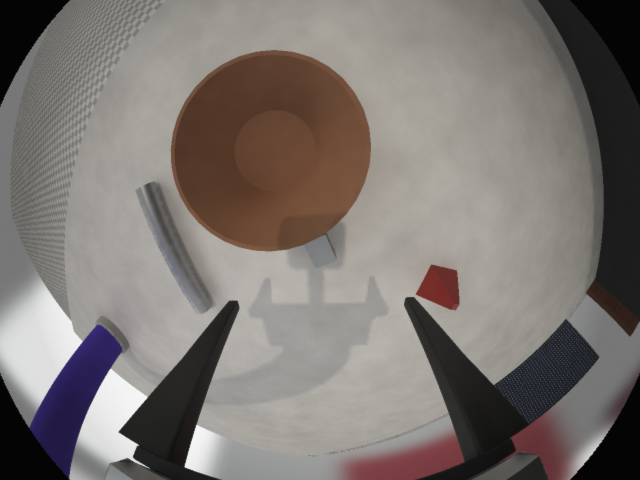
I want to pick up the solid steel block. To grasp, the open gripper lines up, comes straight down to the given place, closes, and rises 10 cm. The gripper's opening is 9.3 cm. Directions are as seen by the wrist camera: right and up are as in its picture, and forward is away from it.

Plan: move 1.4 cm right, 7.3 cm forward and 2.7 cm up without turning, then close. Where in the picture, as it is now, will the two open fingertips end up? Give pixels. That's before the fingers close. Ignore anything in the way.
[283, 250] and [389, 248]

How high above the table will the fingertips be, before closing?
0.8 cm

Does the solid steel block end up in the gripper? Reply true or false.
true

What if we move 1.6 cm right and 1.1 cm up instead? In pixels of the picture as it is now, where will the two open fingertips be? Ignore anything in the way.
[265, 286] and [431, 279]

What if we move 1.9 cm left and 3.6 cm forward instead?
[232, 288] and [360, 288]
